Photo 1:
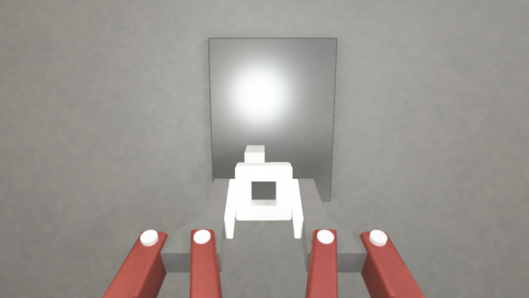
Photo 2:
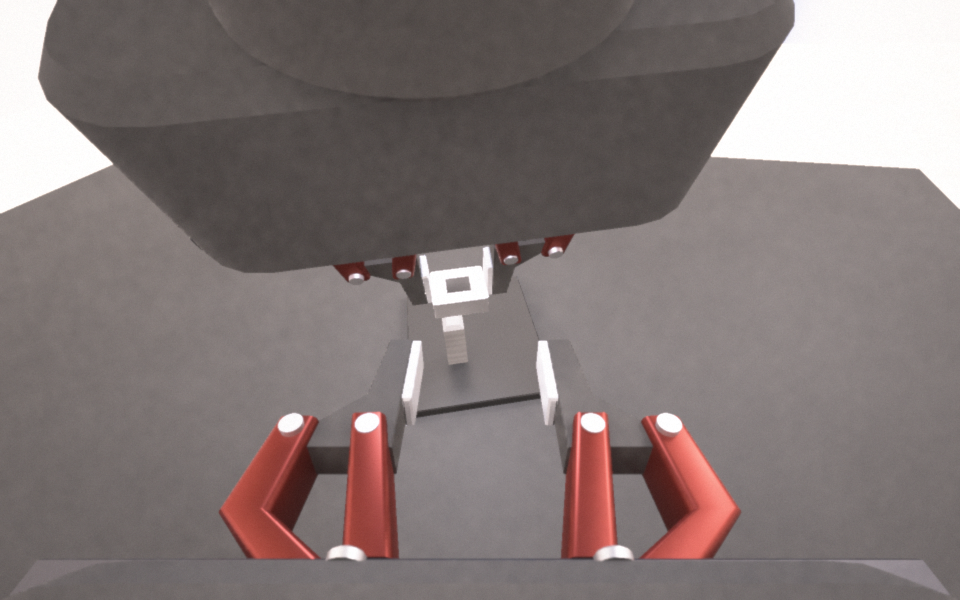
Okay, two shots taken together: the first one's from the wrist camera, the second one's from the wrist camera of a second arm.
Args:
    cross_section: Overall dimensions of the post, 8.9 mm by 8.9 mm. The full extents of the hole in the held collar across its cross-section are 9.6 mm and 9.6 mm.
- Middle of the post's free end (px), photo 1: (254, 163)
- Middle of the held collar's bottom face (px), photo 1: (263, 188)
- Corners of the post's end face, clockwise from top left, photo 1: (248, 157), (260, 157), (260, 169), (248, 169)
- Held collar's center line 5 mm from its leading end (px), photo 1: (263, 191)
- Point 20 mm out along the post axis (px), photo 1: (253, 175)
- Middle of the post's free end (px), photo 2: (452, 320)
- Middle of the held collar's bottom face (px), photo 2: (459, 298)
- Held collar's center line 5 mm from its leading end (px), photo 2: (458, 288)
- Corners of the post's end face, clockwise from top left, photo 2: (445, 317), (458, 315), (459, 324), (446, 325)
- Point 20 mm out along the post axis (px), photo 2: (447, 283)
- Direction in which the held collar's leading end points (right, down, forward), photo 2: [0.05, 0.77, 0.64]
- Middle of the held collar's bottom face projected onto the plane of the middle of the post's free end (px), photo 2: (463, 329)
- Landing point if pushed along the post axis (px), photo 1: (263, 176)
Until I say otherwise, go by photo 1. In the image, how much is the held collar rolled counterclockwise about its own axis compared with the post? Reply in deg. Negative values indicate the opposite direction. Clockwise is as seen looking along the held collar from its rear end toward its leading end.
0
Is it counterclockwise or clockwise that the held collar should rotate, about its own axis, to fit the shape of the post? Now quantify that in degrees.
0°
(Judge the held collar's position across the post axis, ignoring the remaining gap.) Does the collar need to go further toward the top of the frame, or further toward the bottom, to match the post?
Further toward the top
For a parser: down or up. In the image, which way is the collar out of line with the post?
down
